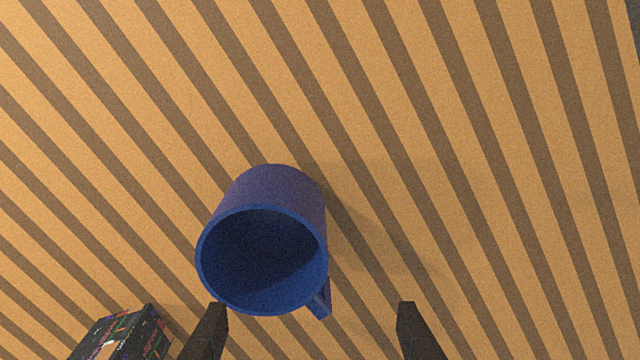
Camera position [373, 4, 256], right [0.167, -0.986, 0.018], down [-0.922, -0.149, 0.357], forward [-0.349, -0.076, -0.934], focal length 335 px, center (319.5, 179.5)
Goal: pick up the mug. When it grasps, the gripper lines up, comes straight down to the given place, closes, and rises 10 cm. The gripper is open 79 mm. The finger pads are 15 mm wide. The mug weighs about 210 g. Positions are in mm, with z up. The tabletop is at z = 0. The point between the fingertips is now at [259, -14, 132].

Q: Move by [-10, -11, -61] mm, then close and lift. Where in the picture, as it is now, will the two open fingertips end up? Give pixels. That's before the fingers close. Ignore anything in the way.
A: [265, 260] and [387, 260]

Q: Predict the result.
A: It's held firmly, and lifts cleanly.
